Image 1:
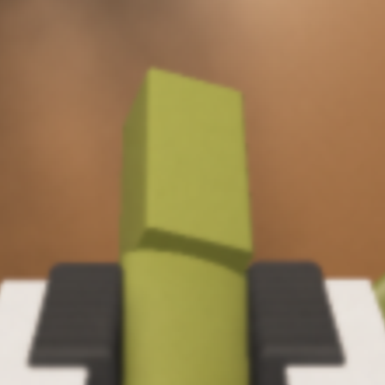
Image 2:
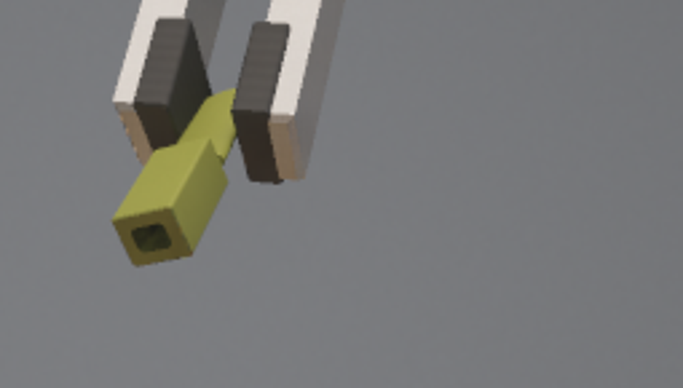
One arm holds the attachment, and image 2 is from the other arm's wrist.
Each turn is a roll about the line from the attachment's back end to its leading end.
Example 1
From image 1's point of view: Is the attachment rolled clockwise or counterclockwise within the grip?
clockwise
